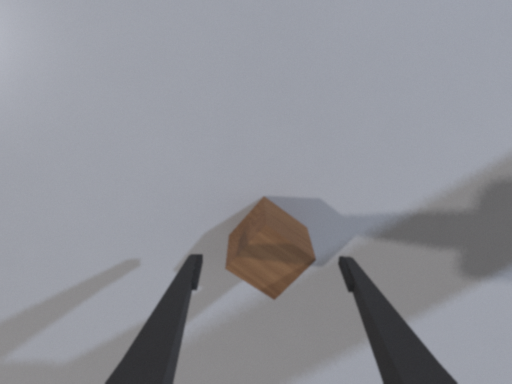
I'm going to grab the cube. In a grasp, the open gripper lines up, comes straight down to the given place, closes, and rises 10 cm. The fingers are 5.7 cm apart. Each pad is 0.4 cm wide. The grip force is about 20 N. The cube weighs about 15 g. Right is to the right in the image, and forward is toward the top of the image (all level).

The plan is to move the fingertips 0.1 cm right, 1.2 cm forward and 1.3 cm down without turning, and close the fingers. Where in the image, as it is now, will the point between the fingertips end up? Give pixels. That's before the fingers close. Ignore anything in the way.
(272, 218)

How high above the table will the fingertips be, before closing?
2.3 cm

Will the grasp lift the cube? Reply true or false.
false
